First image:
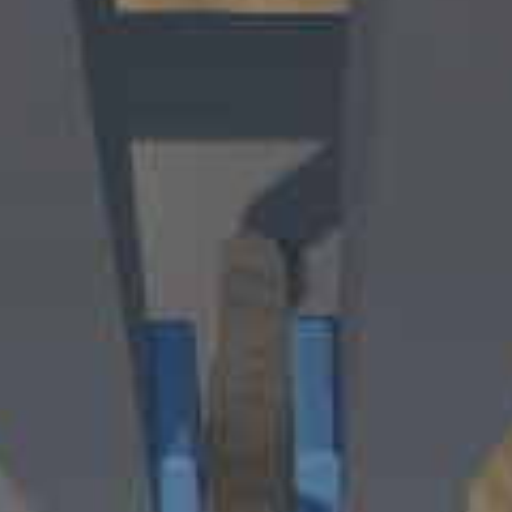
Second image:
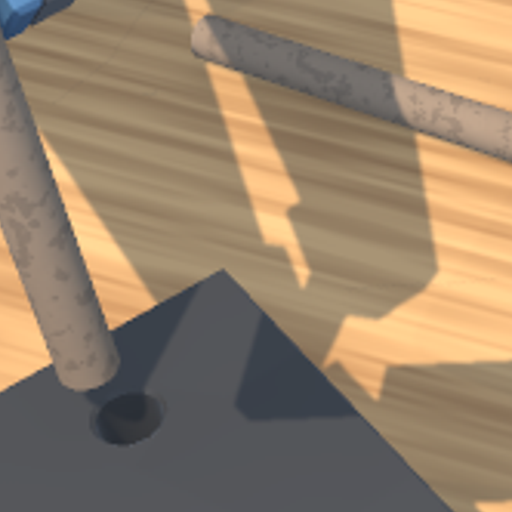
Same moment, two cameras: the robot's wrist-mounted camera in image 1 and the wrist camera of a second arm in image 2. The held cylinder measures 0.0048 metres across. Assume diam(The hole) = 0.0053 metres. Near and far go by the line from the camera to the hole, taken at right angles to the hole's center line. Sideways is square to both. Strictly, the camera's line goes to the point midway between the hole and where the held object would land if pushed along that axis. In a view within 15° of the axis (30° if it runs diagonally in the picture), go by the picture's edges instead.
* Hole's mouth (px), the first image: (266, 279)
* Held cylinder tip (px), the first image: (250, 269)
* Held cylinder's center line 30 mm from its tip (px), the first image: (248, 449)
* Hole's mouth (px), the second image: (128, 415)
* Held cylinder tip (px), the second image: (88, 367)
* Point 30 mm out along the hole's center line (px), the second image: (37, 131)
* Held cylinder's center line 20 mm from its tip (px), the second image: (15, 170)
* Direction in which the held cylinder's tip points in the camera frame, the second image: [0.10, 0.74, 0.67]
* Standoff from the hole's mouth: 4 mm
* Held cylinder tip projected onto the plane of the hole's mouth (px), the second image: (101, 404)
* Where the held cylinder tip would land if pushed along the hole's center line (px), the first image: (249, 242)

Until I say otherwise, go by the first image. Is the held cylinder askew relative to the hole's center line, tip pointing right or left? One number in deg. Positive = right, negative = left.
1

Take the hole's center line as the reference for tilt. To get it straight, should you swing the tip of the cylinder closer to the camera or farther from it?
closer

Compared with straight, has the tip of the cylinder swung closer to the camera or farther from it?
farther

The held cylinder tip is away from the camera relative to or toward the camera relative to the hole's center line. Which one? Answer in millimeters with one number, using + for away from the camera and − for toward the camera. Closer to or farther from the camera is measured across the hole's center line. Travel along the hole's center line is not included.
-2

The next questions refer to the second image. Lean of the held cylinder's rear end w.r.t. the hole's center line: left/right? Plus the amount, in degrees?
Left, 2 degrees

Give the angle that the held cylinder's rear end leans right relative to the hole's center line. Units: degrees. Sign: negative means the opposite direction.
-2
